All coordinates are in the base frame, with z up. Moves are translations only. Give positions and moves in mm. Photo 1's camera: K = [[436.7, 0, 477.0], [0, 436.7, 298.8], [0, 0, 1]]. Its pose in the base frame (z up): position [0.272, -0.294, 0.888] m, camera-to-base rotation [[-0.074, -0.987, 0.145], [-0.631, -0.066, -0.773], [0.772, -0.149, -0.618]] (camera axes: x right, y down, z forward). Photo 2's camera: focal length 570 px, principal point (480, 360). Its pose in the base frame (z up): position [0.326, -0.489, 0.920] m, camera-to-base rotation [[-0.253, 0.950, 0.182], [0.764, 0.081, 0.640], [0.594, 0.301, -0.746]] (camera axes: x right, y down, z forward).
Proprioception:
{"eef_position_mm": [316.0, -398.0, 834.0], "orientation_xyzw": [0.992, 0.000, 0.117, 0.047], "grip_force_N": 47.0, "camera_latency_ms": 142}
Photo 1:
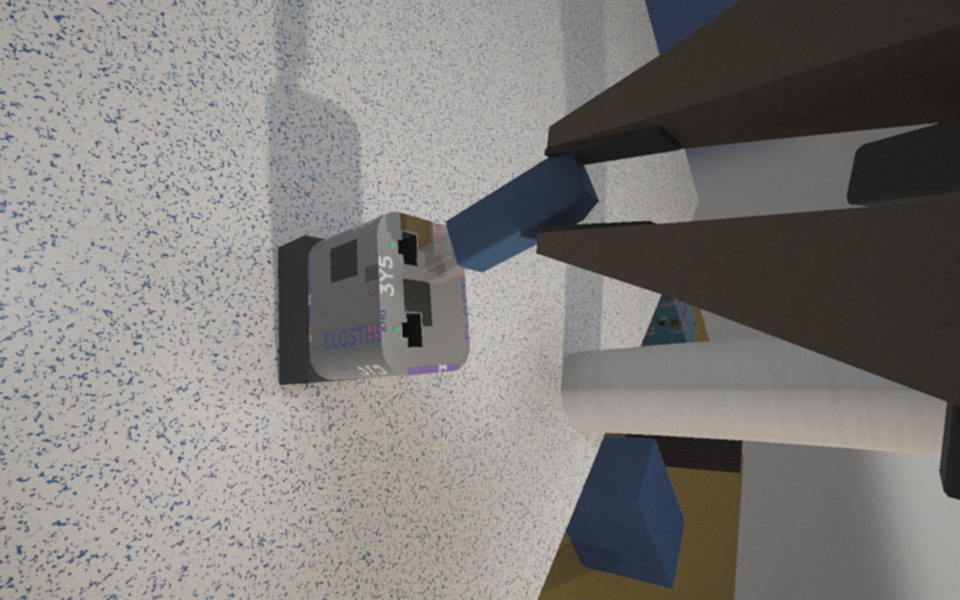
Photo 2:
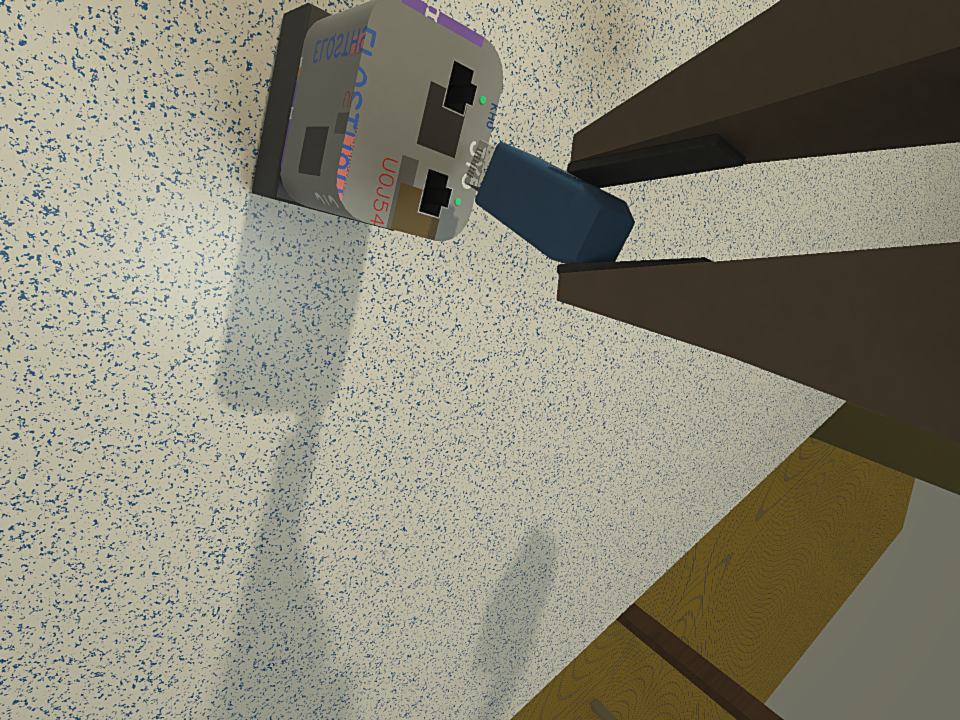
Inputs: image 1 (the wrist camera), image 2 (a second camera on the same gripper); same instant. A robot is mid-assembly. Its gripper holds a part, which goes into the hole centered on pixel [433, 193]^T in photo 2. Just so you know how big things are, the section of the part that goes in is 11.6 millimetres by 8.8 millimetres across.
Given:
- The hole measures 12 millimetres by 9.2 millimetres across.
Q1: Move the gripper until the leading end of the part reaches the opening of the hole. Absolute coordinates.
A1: [326.1, -402.4, 821.1]
